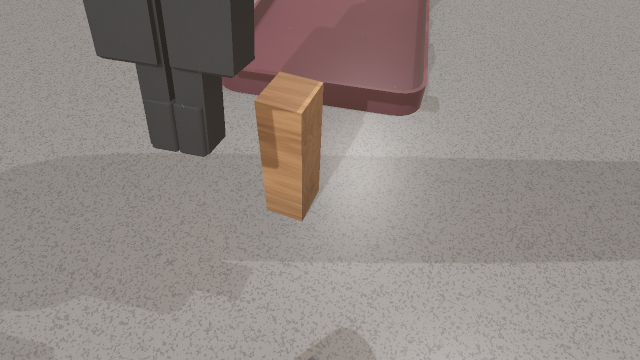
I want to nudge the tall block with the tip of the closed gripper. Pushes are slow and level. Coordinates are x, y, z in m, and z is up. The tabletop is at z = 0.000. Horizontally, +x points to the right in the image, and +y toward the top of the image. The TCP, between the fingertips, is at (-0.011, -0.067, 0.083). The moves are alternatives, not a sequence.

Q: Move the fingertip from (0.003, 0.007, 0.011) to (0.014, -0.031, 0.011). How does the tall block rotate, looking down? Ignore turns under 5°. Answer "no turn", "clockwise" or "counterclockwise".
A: counterclockwise

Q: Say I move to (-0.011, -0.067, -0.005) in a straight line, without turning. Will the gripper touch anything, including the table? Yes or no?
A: Yes
